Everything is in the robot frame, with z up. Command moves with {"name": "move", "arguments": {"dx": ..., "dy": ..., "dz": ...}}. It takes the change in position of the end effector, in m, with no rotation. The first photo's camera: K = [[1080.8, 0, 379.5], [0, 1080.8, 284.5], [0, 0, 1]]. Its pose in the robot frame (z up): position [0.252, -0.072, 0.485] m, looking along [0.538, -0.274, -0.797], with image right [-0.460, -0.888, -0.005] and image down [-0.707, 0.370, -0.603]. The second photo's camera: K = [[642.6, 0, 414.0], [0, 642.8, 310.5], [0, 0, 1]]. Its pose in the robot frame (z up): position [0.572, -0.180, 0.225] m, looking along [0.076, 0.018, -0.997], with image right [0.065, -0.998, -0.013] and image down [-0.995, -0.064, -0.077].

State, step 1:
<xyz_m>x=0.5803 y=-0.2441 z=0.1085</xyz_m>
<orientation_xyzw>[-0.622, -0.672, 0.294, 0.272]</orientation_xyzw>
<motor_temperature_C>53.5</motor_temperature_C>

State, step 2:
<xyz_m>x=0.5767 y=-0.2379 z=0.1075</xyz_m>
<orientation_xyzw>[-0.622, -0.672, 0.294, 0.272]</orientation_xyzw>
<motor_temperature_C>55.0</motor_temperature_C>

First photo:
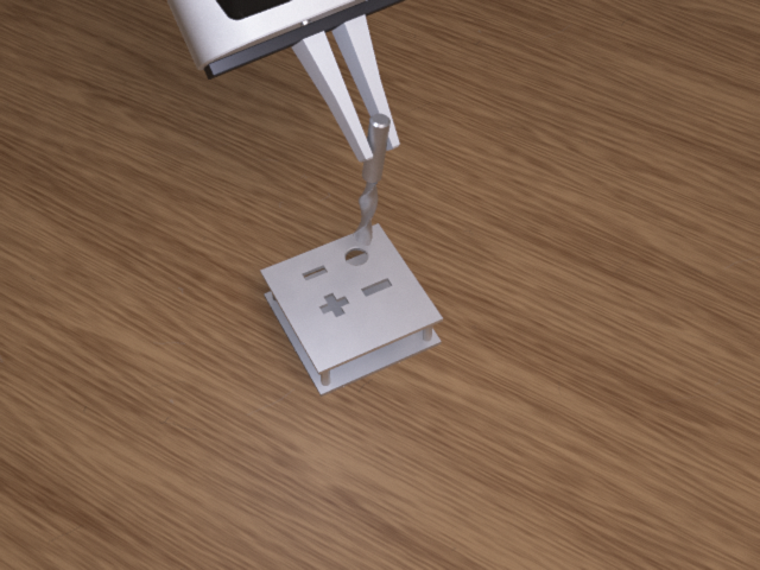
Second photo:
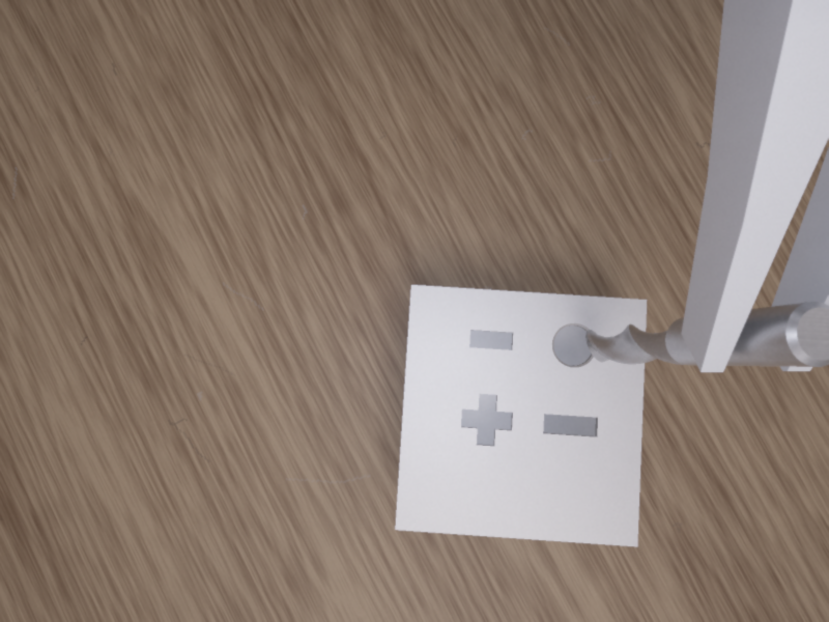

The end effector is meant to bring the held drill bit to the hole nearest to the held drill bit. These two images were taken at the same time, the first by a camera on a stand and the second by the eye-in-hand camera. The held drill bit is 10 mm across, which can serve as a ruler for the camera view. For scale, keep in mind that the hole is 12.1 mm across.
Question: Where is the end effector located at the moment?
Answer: x=0.5767 y=-0.2379 z=0.1075

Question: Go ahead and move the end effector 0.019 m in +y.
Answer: {"name": "move", "arguments": {"dx": 0.0000, "dy": 0.0190, "dz": 0.0000}}
